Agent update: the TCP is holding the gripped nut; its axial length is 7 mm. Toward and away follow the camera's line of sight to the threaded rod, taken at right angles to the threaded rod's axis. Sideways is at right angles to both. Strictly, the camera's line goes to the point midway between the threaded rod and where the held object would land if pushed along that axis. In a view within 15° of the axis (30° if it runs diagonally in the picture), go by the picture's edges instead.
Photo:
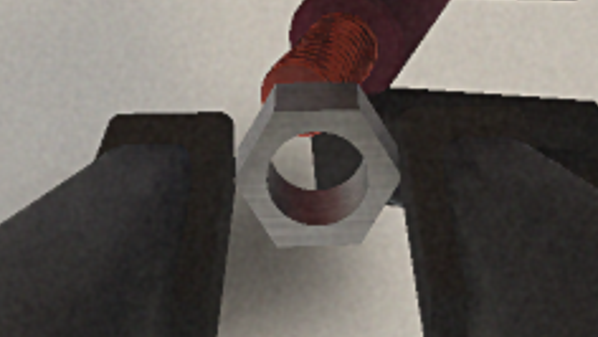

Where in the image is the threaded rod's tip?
(297, 100)
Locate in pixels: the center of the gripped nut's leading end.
(317, 146)
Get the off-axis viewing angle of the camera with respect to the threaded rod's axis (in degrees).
30.6°
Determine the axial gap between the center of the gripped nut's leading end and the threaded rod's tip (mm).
3.6 mm
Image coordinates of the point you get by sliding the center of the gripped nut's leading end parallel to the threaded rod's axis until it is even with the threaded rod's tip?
(329, 130)
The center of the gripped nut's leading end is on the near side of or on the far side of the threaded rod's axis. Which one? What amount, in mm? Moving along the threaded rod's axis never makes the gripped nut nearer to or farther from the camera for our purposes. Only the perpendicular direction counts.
Far side, 0.3 mm
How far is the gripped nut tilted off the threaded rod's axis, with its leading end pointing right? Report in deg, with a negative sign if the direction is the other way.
-14.7
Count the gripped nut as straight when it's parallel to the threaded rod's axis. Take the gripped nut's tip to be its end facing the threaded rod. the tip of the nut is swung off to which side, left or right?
left
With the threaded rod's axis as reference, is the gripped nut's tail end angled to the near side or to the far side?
Near side
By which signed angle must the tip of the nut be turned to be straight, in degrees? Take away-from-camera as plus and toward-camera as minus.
-12.3°
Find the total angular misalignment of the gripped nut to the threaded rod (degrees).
19.1°
